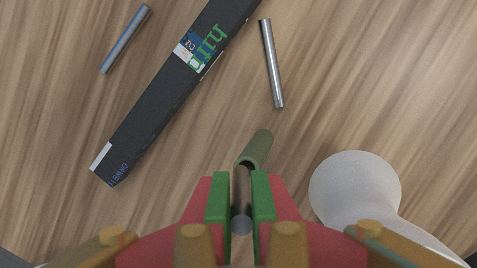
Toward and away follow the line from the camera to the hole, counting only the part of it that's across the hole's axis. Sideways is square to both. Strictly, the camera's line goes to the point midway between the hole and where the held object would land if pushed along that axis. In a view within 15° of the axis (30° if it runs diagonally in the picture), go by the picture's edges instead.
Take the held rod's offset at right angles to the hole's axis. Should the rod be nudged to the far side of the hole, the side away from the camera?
Yes
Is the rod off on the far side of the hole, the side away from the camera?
No
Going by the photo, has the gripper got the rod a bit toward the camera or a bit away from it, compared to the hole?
A bit toward the camera, 3 mm.
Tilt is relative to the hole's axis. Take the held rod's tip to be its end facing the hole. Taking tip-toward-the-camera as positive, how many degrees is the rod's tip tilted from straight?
-6 degrees
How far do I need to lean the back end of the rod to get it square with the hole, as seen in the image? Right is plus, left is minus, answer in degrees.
-10°
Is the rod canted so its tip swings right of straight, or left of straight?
Left
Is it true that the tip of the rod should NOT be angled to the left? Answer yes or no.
yes
